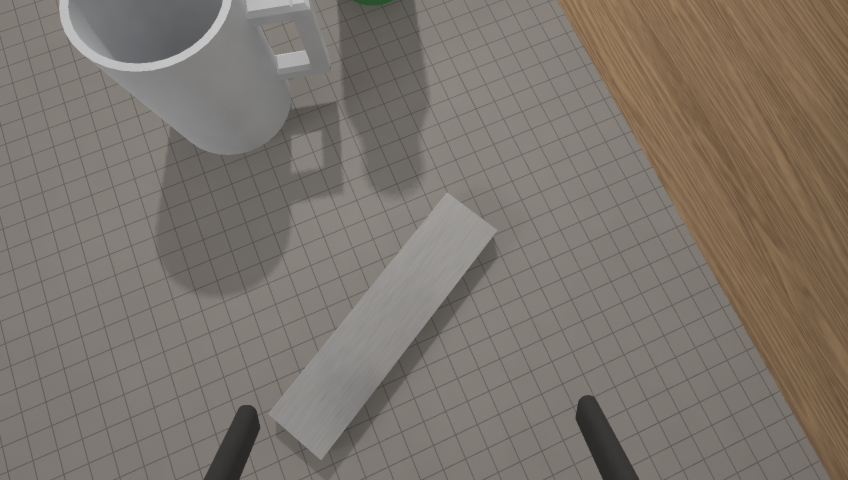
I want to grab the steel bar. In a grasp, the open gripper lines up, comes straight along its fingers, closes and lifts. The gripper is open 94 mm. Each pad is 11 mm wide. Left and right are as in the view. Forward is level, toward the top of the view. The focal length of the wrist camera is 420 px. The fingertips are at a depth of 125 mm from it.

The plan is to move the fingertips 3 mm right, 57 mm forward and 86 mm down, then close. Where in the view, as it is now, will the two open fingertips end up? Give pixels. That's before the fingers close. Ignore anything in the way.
(334, 266) and (512, 262)

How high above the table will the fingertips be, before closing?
9 mm

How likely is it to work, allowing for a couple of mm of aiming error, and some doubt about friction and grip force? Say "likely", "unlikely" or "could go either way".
unlikely

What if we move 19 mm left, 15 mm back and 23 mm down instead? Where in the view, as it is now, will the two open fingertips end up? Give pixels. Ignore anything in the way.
(225, 449) and (499, 440)
